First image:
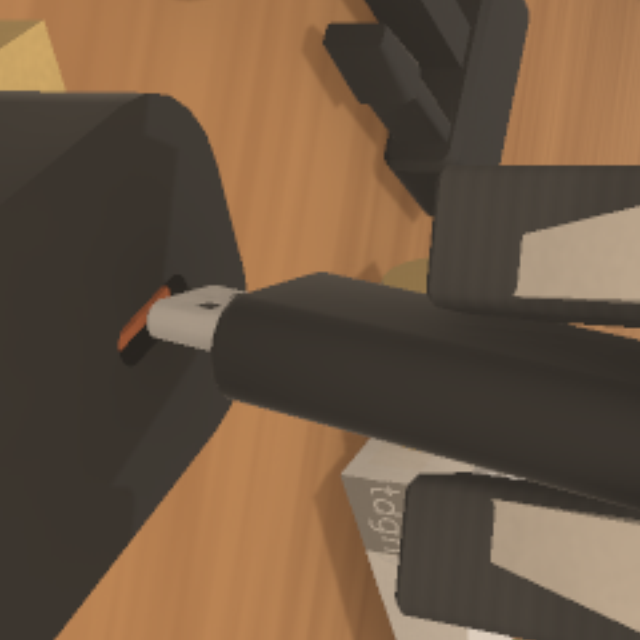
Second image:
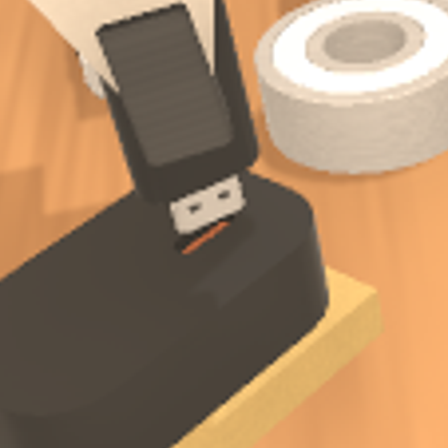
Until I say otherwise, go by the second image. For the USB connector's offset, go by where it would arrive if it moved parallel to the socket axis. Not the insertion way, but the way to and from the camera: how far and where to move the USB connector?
1 mm closer to the camera
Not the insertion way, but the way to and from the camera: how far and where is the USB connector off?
1 mm too far from the camera
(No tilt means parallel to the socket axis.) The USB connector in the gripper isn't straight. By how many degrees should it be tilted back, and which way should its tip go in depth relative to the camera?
7°, tip toward the camera
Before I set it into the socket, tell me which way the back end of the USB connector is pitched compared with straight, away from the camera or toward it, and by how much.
Toward the camera by 7°
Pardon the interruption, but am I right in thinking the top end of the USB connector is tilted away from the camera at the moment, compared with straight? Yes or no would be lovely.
No
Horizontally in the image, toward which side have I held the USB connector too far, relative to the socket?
The right.
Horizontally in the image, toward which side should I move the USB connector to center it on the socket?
The left.
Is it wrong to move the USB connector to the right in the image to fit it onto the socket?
Yes
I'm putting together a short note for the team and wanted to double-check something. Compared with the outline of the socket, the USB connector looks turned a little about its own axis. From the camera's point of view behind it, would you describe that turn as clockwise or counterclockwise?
Clockwise
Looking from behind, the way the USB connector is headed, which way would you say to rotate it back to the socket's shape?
Counterclockwise.
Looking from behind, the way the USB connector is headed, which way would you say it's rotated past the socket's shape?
Clockwise.
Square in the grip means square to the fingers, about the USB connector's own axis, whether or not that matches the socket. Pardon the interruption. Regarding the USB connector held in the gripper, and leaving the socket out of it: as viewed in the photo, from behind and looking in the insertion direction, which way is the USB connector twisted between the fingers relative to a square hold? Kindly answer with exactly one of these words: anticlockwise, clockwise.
anticlockwise
